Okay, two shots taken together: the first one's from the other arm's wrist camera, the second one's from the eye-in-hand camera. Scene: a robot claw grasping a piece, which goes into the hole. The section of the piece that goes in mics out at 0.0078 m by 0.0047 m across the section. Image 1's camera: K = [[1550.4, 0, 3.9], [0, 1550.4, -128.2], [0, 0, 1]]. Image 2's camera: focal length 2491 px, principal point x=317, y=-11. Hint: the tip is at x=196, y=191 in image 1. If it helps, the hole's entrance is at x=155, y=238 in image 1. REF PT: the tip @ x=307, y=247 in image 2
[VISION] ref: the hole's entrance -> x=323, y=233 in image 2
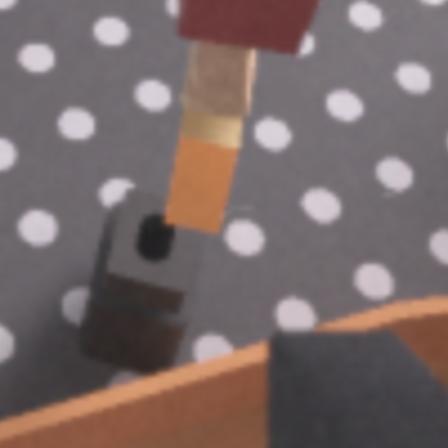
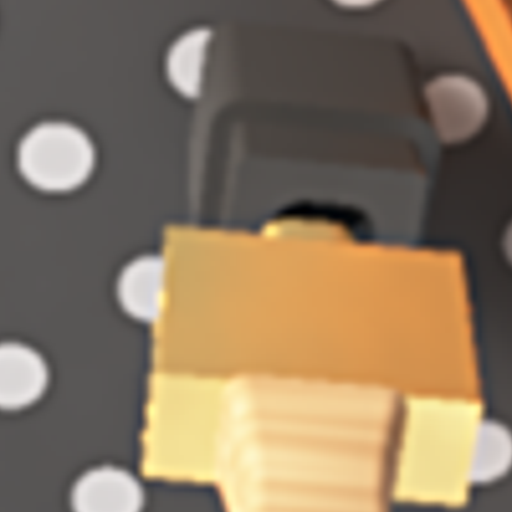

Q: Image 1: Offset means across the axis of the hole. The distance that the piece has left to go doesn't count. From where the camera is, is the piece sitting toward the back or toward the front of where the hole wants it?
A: back

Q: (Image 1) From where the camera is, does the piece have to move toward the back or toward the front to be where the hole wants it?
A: front

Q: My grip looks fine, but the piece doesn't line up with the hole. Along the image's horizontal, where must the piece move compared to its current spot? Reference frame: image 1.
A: To the left of it.

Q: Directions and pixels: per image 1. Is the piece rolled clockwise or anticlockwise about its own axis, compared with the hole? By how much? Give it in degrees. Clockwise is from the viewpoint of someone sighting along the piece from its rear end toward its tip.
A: 1° anticlockwise

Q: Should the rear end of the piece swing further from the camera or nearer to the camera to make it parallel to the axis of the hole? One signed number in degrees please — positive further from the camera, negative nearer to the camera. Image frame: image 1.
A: -3

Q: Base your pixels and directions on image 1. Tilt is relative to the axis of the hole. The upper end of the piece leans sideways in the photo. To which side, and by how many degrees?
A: Left, 4°

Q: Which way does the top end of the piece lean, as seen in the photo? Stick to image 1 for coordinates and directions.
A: Left
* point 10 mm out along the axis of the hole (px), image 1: x=164, y=205
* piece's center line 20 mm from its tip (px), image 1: x=212, y=110
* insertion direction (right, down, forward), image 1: [-0.08, 0.68, 0.73]
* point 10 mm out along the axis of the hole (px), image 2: x=332, y=288
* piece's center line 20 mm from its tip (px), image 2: x=310, y=385
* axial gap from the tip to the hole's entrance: 12 mm
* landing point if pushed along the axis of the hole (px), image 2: x=297, y=184
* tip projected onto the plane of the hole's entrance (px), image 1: x=184, y=230
